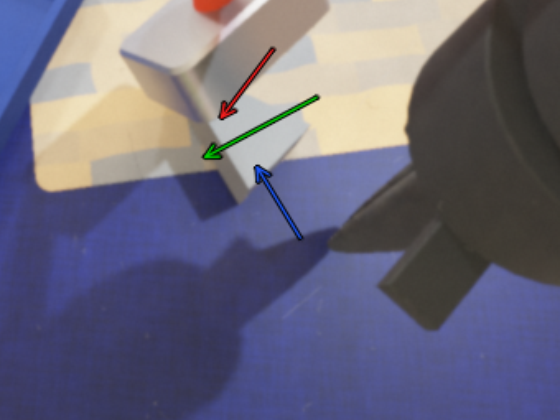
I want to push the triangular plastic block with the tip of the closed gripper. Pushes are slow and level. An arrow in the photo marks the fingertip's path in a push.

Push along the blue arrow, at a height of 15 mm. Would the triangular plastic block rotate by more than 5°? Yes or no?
No
